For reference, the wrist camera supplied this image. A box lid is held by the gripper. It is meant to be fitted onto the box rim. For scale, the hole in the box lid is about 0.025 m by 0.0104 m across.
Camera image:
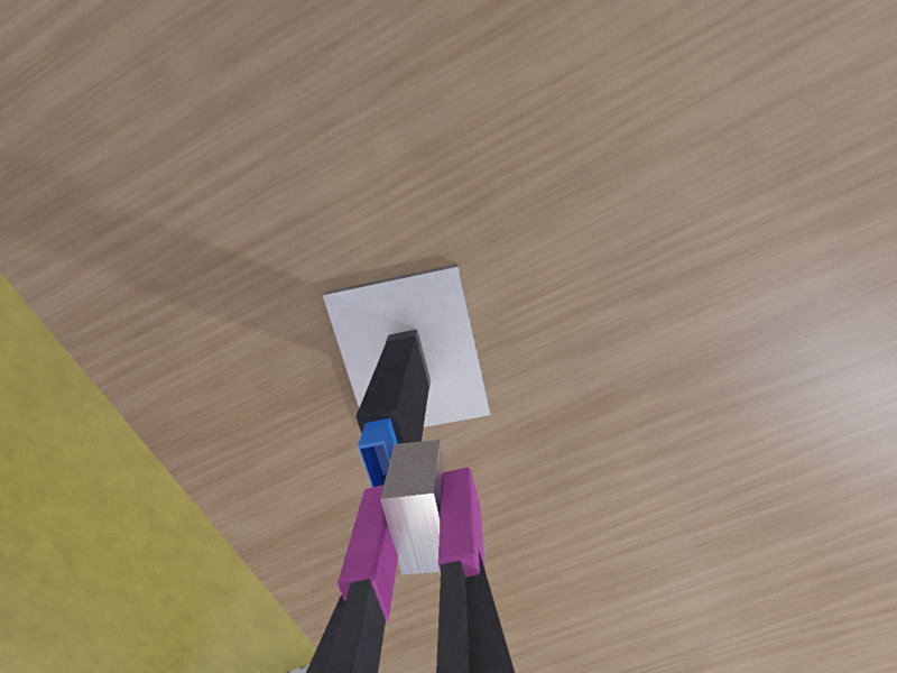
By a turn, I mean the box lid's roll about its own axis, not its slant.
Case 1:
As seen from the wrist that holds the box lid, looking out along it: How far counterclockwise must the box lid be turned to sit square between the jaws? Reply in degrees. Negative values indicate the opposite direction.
5

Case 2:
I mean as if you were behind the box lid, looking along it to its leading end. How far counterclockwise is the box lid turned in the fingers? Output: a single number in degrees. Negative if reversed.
-5
